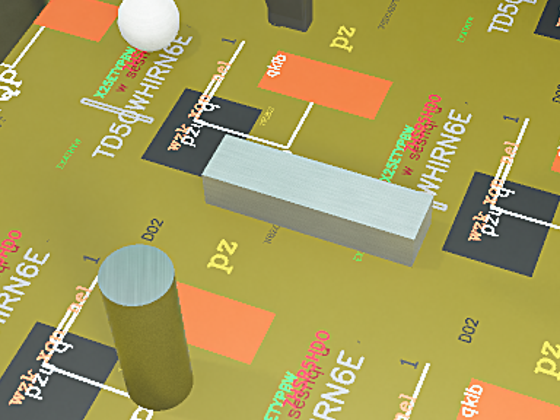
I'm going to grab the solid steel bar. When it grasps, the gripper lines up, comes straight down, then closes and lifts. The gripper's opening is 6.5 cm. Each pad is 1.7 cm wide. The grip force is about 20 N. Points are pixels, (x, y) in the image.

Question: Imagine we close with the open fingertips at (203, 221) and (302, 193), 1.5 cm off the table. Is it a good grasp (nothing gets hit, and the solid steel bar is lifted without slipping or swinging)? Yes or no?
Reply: No
